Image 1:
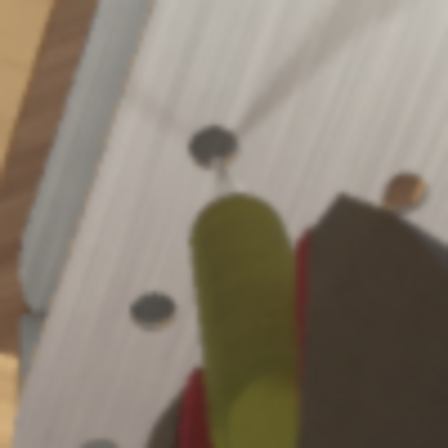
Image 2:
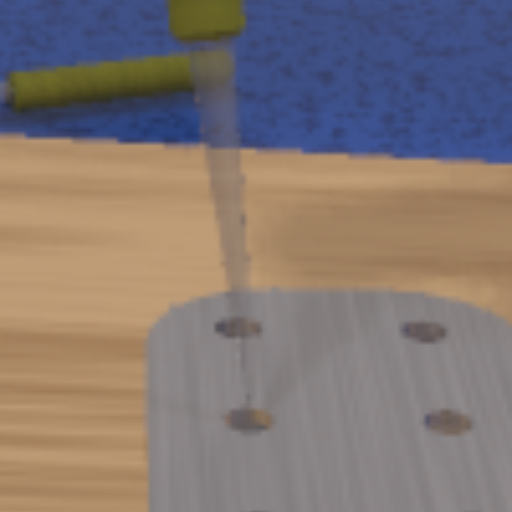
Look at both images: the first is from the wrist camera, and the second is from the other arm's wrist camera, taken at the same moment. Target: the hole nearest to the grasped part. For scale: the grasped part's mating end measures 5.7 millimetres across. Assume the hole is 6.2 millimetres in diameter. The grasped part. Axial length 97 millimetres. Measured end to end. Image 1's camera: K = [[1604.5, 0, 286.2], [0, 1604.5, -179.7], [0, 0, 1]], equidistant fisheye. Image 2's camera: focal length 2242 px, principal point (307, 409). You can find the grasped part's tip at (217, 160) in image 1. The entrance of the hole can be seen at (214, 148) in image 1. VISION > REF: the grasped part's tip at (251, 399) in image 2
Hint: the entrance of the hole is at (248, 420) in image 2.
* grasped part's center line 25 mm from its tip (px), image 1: (227, 200)
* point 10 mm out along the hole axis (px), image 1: (221, 190)
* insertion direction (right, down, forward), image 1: [-0.12, -0.29, 0.95]
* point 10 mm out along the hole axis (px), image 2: (252, 347)
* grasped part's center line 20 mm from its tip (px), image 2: (232, 238)
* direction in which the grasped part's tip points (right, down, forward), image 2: [0.11, 0.97, 0.20]
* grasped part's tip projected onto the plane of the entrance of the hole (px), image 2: (250, 420)
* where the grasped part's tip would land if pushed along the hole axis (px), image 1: (215, 149)

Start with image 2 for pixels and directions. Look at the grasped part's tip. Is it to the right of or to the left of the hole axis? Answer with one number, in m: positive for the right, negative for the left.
0.0002

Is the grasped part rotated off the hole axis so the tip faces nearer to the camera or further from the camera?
nearer

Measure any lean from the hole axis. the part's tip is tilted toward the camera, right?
yes
